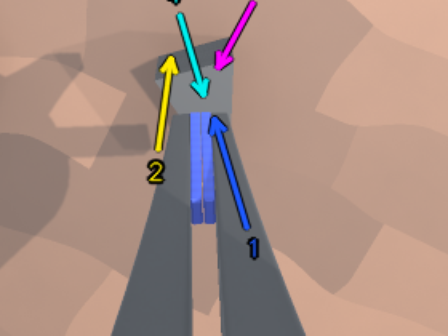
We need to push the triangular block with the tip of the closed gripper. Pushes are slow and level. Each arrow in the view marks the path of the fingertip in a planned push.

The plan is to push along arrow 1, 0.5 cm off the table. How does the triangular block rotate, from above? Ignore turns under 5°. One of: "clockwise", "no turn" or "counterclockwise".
no turn

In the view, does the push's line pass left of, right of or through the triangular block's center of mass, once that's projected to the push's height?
Through it

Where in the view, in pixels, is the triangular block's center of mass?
(205, 94)

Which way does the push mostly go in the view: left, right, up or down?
up

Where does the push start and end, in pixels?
From (246, 227) to (214, 119)
